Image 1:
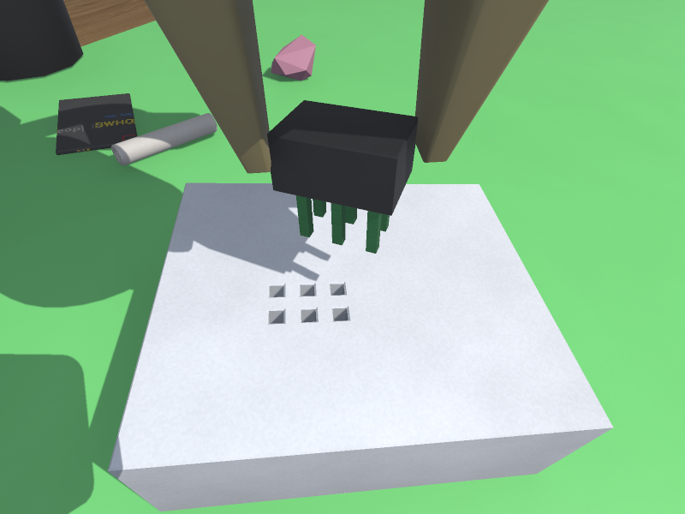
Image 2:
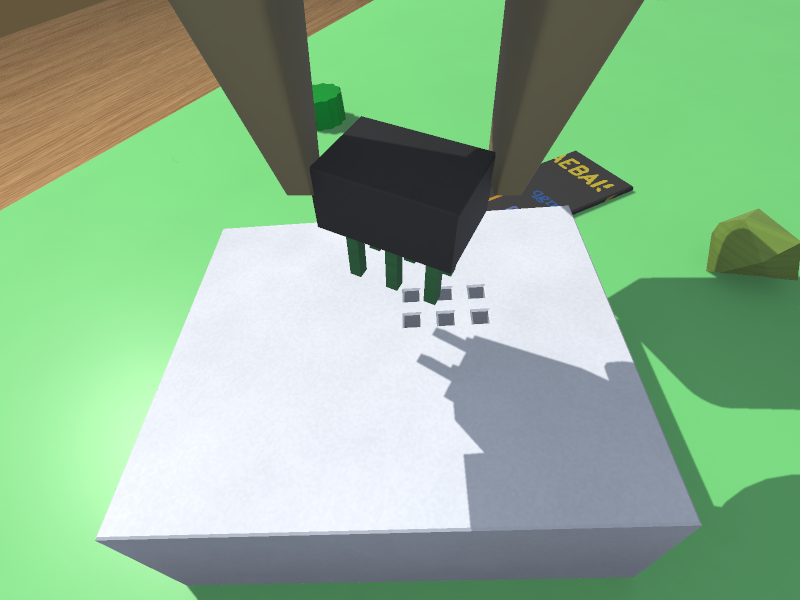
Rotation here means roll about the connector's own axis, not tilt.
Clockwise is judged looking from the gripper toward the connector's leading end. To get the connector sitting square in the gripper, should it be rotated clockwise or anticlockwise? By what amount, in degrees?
Anticlockwise, 26°
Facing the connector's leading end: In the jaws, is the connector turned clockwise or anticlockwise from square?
Anticlockwise
